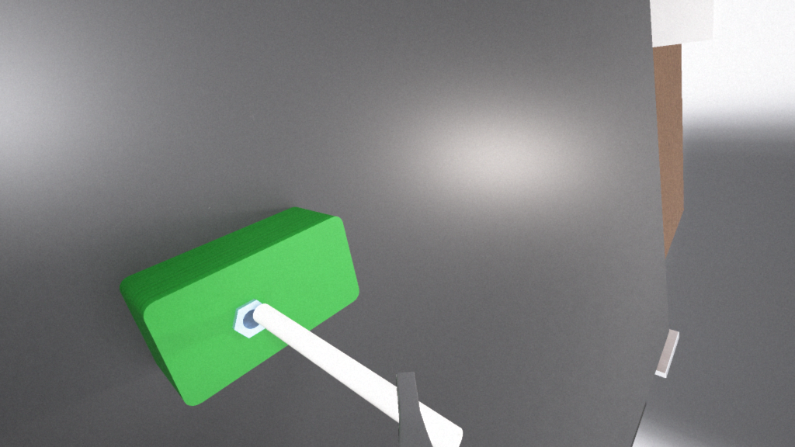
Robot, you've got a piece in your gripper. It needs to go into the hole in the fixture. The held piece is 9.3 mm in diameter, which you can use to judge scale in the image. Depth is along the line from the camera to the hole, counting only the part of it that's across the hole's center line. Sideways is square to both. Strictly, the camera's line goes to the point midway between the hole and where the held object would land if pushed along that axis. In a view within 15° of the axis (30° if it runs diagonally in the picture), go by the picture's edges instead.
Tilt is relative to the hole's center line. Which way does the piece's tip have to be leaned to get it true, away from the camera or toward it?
Away
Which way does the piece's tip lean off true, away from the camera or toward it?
Toward
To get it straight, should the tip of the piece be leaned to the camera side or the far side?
Lean it 7° to the far side.
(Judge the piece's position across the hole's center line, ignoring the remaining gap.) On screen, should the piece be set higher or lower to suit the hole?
lower
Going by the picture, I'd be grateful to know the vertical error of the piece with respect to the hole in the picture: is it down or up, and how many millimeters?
Up, 4.5 mm
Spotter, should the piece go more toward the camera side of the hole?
Yes
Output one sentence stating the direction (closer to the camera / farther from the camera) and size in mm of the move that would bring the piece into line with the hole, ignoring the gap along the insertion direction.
Move it 1.5 mm closer to the camera.
